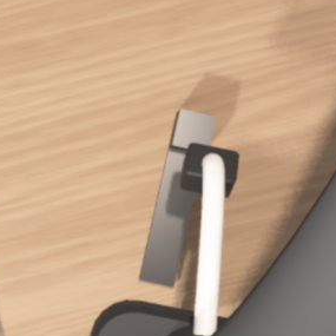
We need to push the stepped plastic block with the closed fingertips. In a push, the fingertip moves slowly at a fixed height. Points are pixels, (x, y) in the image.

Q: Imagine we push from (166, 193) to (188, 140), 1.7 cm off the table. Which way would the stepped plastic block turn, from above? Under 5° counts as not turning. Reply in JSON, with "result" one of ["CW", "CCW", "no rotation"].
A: {"result": "no rotation"}
